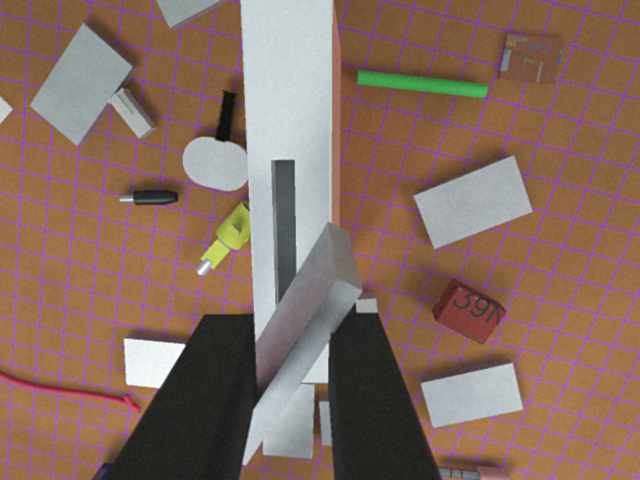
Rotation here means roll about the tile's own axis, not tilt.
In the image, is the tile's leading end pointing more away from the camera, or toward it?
Away
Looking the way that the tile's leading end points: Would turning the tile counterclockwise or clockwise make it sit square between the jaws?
Counterclockwise
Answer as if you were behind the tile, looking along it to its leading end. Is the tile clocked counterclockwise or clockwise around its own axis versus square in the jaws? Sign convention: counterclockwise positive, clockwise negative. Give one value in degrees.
-29
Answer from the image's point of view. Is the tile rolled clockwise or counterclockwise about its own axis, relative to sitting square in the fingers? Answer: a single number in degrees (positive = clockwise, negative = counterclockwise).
29
